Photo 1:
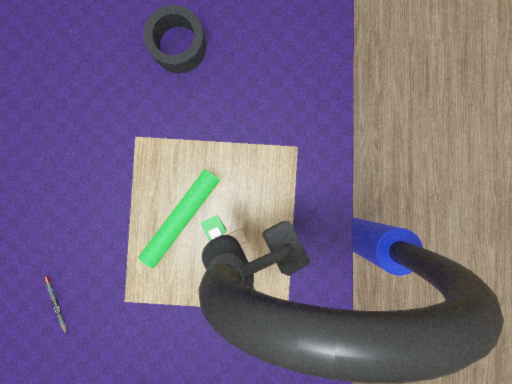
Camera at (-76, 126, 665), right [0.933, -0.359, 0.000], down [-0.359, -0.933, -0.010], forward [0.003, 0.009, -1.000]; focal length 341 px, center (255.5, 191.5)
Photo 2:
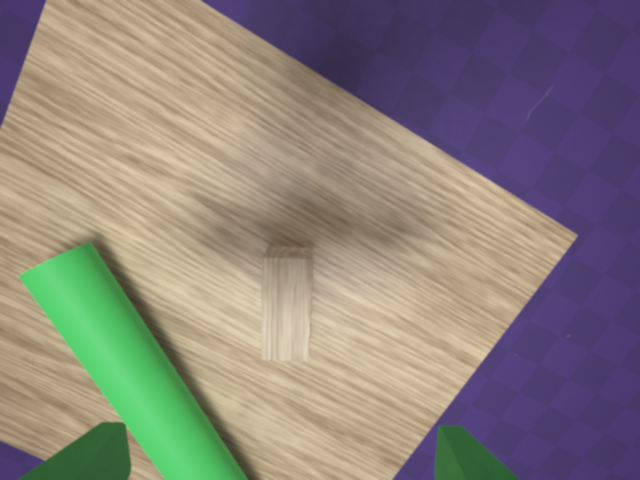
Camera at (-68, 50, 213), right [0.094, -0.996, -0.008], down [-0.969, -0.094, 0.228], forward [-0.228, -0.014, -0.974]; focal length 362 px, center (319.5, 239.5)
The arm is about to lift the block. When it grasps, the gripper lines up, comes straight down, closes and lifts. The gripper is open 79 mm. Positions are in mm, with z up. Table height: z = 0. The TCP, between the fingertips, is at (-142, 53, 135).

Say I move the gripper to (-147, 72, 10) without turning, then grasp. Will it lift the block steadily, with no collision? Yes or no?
Yes

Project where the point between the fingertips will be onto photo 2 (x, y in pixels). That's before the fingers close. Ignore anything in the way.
(272, 287)

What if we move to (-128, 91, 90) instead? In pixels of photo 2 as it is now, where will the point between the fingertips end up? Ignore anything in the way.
(195, 310)

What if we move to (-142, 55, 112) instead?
(283, 391)

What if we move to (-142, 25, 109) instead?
(376, 392)
